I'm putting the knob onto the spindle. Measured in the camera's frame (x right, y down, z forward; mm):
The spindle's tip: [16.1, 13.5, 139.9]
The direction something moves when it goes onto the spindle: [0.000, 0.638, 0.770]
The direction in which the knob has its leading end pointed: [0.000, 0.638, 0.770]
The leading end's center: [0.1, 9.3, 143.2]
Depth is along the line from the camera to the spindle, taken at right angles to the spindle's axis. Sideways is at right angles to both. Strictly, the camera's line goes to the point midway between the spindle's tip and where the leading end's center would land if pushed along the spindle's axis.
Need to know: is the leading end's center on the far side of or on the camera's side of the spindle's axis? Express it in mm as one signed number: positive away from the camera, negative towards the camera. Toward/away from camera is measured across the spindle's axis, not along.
4
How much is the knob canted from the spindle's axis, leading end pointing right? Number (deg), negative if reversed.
0.0
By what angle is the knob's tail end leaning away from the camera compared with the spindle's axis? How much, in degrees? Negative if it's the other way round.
0.0
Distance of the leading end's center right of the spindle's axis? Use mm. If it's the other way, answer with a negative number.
-16
